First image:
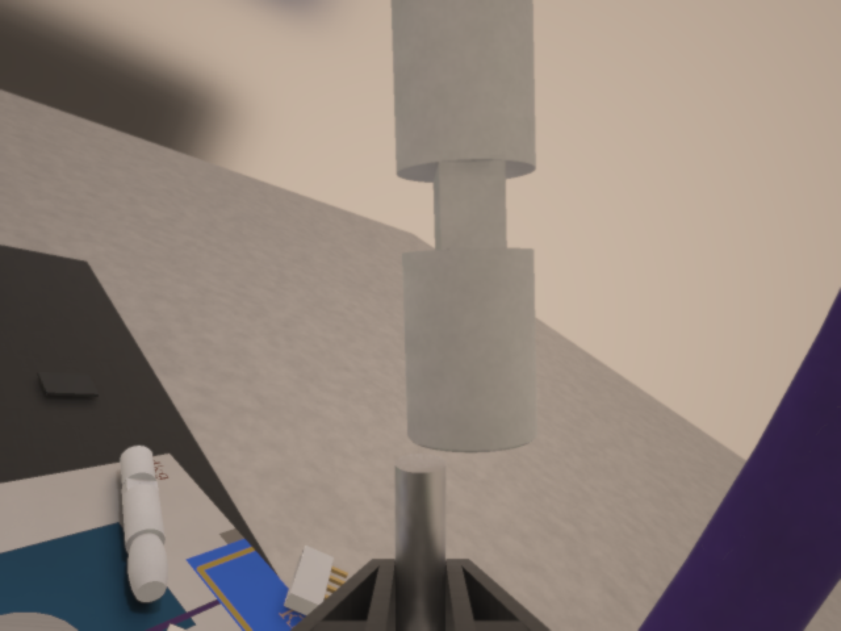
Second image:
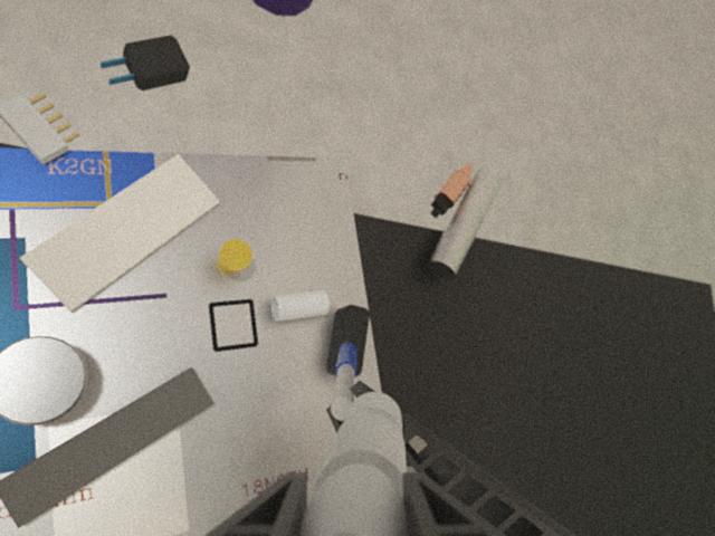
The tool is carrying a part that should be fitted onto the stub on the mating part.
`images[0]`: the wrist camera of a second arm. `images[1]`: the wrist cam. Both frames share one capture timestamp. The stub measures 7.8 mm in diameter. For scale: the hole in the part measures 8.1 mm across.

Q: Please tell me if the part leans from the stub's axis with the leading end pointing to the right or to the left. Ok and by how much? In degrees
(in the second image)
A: Right, 4°

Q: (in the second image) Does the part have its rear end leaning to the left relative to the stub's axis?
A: Yes

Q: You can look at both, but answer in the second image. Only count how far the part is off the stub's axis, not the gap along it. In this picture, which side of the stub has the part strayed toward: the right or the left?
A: It has strayed toward the right.

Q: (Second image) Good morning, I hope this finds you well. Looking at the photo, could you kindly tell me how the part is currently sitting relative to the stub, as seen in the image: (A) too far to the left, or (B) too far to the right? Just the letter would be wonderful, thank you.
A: B

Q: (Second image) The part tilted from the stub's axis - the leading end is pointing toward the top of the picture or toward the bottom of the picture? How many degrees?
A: Down, 2°

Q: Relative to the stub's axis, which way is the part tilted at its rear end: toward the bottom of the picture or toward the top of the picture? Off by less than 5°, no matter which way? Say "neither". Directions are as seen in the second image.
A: neither

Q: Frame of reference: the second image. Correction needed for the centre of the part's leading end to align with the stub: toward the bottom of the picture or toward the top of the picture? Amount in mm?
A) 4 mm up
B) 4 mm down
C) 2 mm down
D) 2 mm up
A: D

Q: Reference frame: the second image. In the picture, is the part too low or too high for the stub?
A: It's too low in the picture.
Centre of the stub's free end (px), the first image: x=420, y=462
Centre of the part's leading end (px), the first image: x=471, y=435
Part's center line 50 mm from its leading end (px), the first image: x=462, y=58
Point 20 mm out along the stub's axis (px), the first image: x=420, y=330
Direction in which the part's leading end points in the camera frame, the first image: [0.03, 1.00, 0.06]
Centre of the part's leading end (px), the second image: x=374, y=419
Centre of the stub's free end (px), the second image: x=342, y=409
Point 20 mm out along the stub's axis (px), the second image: x=340, y=425
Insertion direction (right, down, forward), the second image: [-0.01, 0.02, 1.00]
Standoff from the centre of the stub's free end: 7 mm
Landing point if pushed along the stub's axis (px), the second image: x=373, y=413
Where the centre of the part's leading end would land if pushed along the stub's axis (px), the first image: x=471, y=484

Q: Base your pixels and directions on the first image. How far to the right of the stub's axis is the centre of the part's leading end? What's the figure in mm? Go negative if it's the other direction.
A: +7
